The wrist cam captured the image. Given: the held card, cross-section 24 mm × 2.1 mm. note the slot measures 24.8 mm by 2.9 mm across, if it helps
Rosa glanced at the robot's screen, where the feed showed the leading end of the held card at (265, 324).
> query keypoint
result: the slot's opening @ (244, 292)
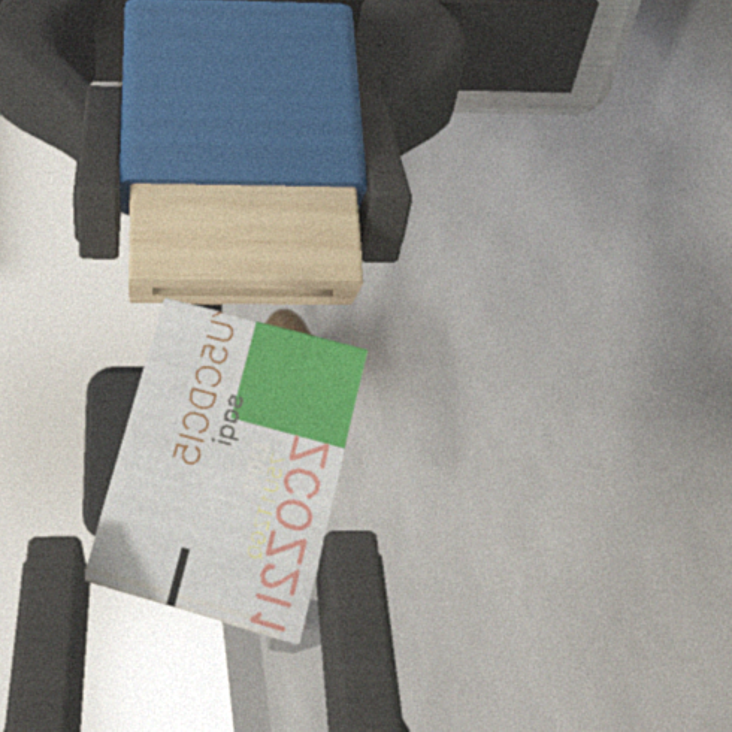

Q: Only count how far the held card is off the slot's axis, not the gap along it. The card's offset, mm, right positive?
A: 2 mm
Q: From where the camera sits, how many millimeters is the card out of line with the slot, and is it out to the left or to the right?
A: 2 mm, to the right
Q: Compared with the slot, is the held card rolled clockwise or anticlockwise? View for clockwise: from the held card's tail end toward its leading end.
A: Anticlockwise
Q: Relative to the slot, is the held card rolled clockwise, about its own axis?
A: No
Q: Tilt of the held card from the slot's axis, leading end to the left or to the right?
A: Right
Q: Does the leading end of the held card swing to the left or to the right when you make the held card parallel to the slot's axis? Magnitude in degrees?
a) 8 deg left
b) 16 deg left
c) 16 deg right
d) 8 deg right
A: b
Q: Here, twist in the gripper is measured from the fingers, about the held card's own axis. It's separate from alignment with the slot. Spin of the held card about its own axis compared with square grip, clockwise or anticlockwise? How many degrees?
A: Anticlockwise, 5 deg
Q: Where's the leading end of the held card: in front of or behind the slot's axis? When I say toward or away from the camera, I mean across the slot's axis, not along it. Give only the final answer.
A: In front
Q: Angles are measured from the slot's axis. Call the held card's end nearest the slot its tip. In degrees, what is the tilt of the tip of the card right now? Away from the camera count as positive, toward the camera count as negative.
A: -9°
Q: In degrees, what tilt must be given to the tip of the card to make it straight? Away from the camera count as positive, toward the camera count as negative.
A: +9°
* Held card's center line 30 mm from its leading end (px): (195, 592)
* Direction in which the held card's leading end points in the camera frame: [0.26, -0.93, 0.27]
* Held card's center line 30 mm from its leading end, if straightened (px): (275, 602)
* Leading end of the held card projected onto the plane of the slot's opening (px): (262, 239)
